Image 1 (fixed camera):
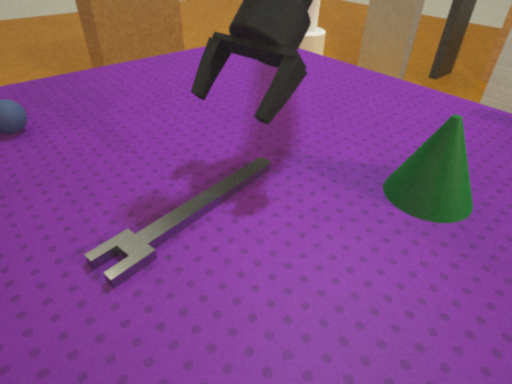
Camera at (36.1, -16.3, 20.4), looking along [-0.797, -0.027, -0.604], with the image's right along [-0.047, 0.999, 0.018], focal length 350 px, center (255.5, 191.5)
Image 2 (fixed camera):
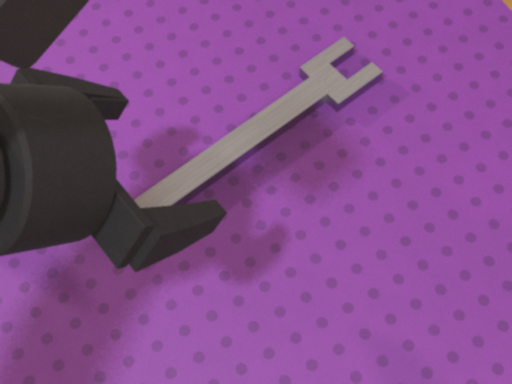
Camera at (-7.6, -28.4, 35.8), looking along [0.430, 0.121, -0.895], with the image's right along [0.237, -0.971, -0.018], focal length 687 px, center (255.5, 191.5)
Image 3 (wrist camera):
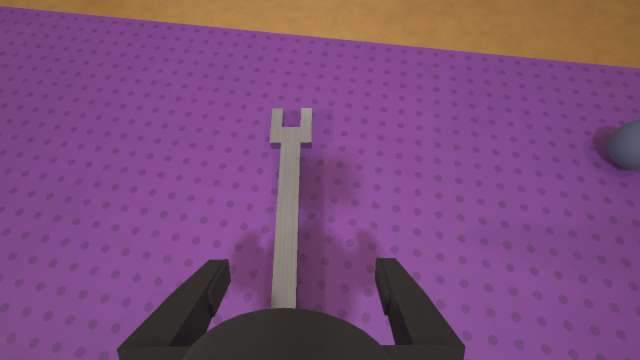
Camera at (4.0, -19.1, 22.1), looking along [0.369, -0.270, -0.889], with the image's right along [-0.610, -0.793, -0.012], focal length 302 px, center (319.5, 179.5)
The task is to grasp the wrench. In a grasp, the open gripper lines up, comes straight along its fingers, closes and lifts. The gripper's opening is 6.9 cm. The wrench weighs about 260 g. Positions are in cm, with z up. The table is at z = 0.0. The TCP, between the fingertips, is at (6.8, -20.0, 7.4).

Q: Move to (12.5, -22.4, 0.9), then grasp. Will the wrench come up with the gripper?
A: Yes.

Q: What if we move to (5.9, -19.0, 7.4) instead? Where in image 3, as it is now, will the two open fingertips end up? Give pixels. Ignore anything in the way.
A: (222, 299) and (373, 297)

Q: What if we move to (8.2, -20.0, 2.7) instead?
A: (240, 267) and (349, 266)

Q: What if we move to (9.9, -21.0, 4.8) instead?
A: (231, 225) and (346, 224)
